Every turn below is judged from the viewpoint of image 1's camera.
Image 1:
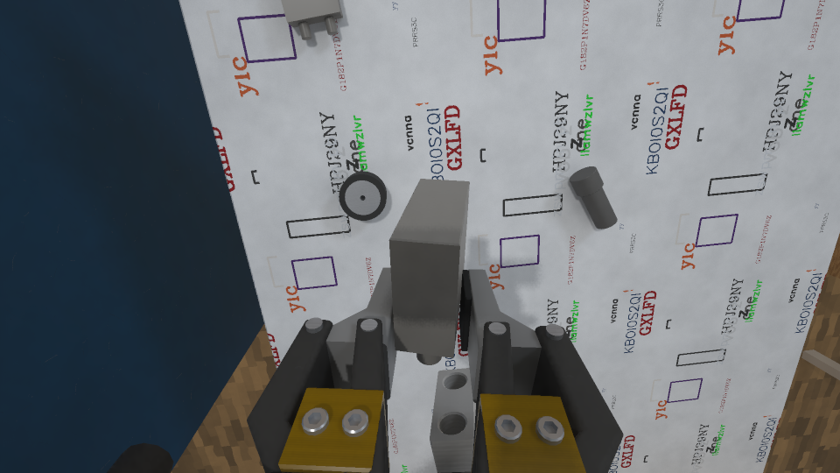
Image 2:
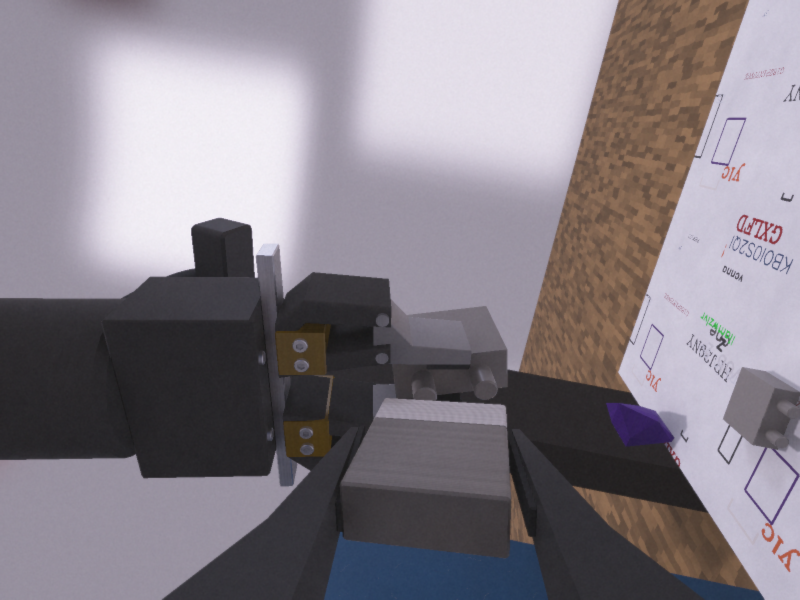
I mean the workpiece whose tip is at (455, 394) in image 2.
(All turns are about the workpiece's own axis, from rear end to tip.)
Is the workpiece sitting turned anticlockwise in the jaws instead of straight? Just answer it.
No
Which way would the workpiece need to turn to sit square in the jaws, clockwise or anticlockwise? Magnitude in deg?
7.5° anticlockwise
